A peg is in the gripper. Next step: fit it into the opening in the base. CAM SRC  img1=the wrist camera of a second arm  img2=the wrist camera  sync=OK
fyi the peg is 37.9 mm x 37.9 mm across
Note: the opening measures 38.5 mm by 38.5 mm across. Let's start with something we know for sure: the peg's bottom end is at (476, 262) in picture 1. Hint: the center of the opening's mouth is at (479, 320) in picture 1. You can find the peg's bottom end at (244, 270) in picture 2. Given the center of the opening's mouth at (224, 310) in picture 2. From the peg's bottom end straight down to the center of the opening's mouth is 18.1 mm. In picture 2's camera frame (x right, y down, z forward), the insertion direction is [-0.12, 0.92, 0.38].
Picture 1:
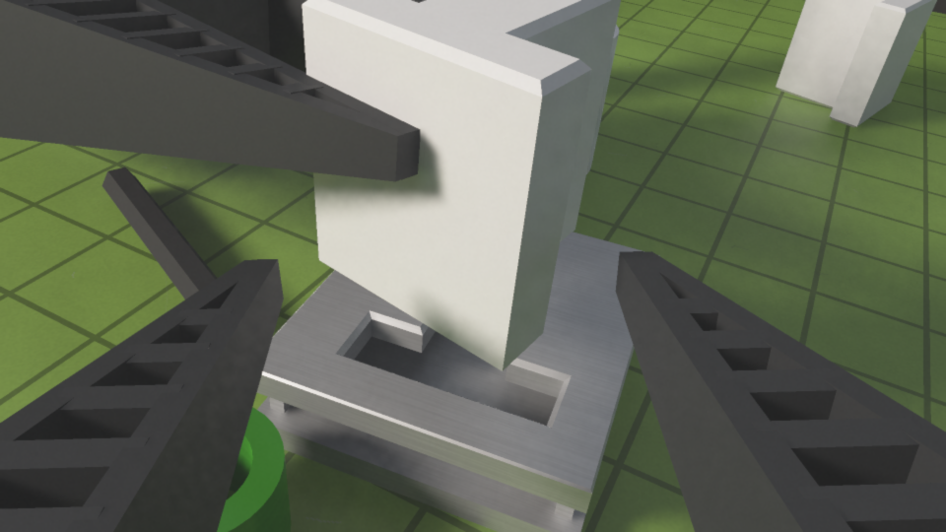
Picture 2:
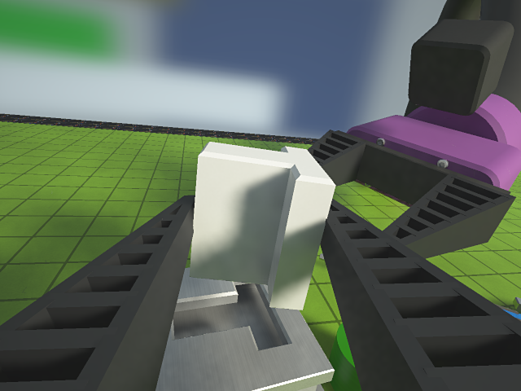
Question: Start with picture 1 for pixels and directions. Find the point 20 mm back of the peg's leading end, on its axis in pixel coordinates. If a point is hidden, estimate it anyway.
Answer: (487, 162)
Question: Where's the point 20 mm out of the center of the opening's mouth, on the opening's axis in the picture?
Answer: (489, 235)
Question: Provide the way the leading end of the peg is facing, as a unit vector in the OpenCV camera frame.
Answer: [-0.07, 0.79, 0.61]
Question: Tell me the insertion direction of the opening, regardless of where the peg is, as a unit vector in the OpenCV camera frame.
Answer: [-0.08, 0.81, 0.59]
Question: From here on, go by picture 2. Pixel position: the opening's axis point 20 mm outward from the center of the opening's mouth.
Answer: (228, 268)
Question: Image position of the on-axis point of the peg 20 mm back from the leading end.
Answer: (251, 223)
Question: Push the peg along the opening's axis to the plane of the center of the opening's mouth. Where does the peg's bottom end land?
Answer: (239, 307)
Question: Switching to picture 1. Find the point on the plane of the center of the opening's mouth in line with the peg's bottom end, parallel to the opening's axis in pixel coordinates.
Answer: (468, 340)
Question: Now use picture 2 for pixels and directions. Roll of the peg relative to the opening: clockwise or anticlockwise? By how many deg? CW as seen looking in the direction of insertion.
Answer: 17° clockwise
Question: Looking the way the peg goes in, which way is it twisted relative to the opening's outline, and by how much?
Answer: Clockwise, 17°
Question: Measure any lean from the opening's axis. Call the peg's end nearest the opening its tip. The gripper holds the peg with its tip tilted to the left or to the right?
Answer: The tip is tilted to the left.
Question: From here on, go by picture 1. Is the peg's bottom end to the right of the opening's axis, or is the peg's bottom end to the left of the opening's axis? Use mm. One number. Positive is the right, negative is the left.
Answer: -1.7
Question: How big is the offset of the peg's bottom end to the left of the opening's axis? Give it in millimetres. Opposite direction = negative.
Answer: +1.7
